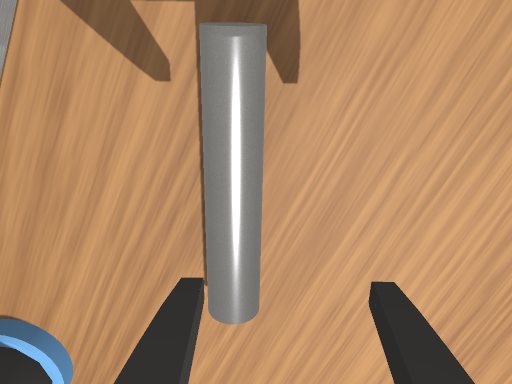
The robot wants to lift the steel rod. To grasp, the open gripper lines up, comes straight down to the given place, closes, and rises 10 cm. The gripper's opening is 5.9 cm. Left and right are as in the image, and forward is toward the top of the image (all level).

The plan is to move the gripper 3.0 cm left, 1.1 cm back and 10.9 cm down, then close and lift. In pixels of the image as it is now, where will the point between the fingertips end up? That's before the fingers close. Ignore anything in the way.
[227, 193]

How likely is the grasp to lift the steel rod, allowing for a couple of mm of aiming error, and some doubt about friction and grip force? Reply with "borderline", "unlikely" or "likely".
unlikely
